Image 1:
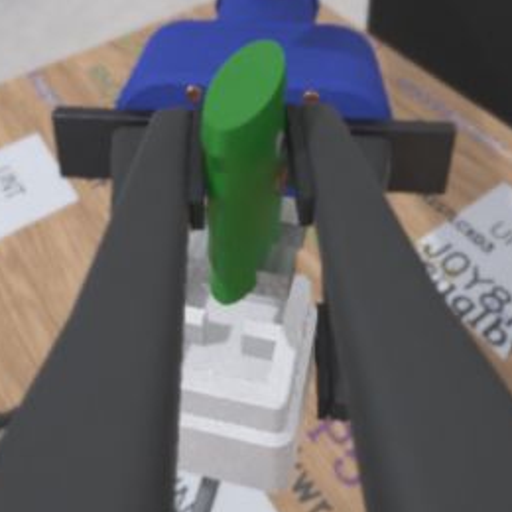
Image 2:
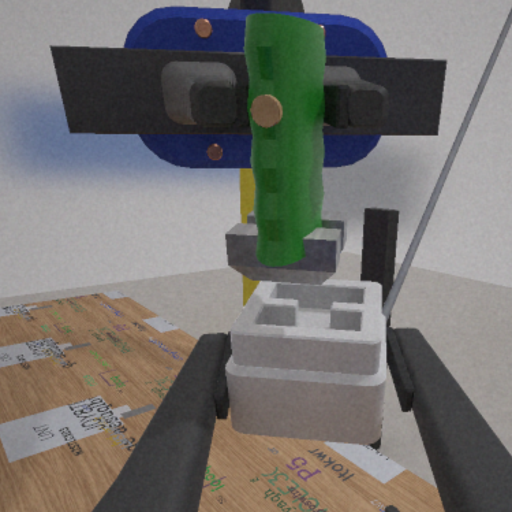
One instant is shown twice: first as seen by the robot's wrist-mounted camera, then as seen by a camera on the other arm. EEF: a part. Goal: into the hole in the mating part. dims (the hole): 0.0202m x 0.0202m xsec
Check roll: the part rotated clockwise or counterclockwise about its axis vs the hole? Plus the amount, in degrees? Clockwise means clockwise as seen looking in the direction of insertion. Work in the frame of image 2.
2° clockwise
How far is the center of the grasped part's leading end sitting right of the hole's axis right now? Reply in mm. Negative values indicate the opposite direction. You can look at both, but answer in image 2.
-4.1
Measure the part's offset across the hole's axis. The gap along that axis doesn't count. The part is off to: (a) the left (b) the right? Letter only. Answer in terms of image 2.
a
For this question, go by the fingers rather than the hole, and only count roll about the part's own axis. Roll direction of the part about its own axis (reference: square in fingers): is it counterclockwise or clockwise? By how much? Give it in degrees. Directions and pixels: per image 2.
18° clockwise
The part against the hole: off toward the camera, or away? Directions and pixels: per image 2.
toward the camera
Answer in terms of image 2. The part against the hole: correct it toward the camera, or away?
away
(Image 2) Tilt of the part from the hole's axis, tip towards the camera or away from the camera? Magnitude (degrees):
0°
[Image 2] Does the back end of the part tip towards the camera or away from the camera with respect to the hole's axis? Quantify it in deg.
0°
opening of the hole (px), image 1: (223, 320)
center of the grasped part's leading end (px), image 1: (248, 264)
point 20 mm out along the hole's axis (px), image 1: (220, 239)
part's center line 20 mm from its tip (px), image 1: (247, 177)
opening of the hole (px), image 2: (313, 303)
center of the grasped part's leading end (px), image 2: (292, 269)
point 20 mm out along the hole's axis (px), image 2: (314, 207)
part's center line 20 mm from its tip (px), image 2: (290, 158)
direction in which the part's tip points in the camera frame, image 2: [-0.02, 0.89, 0.46]
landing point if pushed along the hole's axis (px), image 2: (293, 314)
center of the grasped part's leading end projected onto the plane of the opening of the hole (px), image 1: (248, 300)
